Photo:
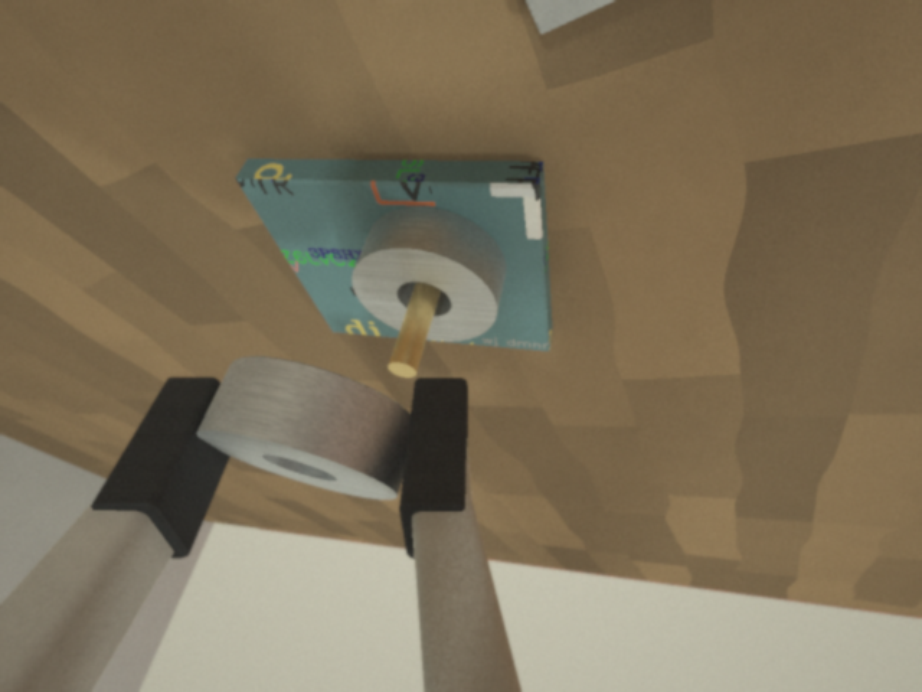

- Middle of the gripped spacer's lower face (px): [326, 400]
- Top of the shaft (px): [402, 370]
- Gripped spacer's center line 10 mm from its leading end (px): [307, 449]
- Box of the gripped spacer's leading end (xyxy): [231, 355, 417, 435]
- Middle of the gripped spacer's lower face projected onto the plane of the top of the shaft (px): [353, 330]
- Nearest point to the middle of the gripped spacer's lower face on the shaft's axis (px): [381, 436]
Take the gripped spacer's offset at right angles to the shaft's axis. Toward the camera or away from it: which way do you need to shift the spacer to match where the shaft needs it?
Away
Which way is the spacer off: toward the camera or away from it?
Toward the camera, 11 mm.
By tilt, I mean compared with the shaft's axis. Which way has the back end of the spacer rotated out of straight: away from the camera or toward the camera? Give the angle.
Away from the camera, 6°
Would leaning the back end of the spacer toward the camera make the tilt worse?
No
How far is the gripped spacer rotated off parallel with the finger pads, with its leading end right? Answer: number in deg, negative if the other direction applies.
14
